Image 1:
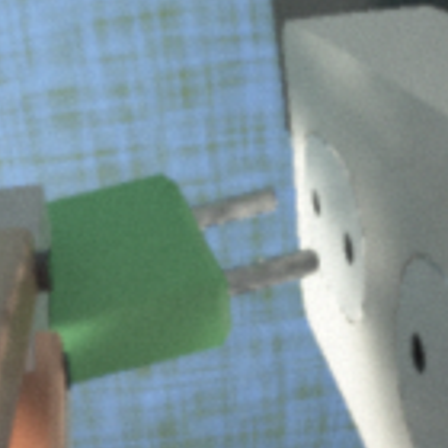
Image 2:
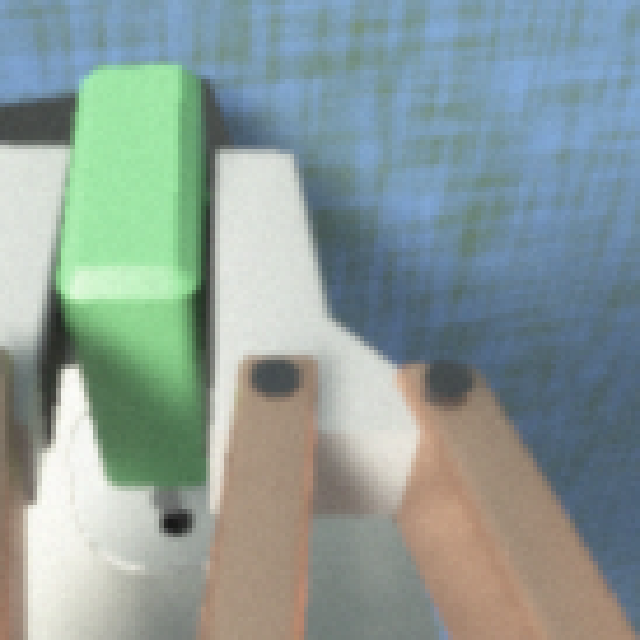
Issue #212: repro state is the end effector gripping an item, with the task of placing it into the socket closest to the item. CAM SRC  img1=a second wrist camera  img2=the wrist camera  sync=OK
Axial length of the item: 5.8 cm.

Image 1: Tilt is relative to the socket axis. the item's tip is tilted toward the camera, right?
no
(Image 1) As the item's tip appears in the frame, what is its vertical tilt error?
Tip tilted up
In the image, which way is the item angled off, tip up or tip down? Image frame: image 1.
Tip up
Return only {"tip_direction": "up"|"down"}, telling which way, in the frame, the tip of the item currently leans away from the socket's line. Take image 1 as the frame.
{"tip_direction": "up"}
